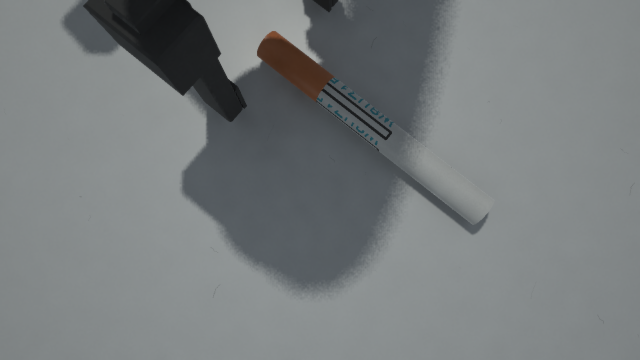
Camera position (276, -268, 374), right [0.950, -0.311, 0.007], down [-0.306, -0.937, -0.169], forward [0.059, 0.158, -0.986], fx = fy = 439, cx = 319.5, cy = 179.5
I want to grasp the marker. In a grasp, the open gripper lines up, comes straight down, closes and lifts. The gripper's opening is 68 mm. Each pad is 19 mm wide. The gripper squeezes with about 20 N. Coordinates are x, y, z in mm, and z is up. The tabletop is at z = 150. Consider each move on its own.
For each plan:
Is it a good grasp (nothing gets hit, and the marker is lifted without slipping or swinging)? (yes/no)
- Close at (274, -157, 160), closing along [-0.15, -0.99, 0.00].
no
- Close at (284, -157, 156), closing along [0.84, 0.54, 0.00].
yes
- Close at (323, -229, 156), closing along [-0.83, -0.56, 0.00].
yes
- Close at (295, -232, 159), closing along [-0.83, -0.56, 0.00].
no
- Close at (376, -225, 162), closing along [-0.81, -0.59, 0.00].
no
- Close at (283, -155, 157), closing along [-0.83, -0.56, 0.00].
yes
